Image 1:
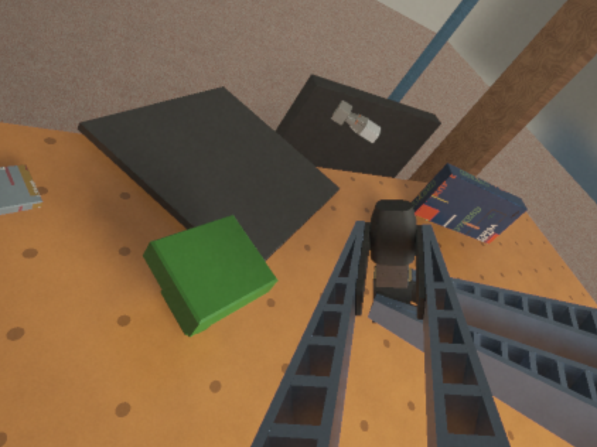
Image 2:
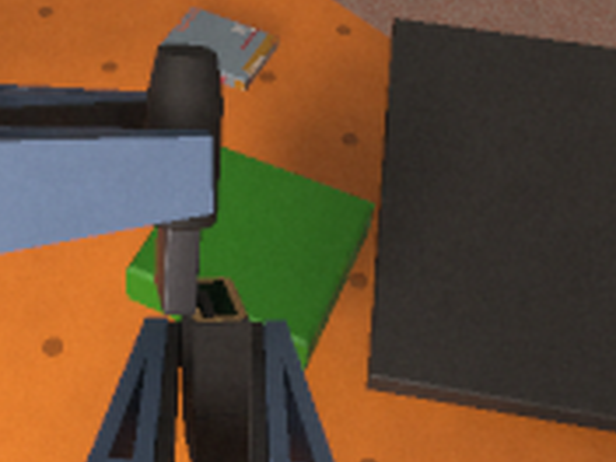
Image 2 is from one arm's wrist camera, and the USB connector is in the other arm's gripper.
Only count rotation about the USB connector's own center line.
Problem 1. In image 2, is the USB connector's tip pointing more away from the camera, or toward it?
Away
